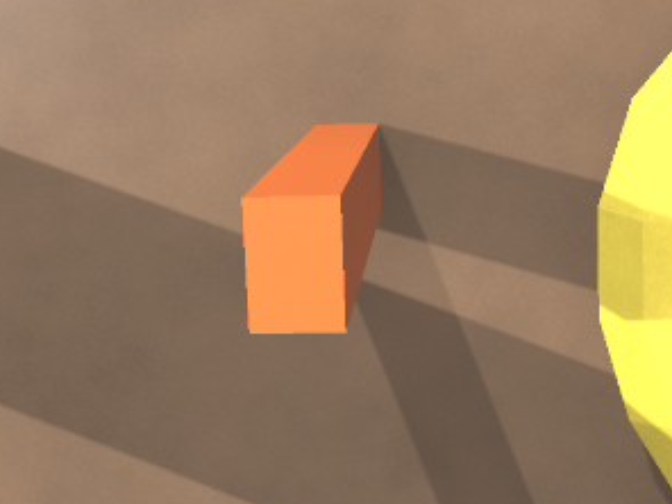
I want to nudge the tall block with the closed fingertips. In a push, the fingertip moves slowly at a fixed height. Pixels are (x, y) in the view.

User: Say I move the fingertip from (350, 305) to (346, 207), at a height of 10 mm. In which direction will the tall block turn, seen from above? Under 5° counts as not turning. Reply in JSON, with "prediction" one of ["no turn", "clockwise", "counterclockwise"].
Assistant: {"prediction": "no turn"}
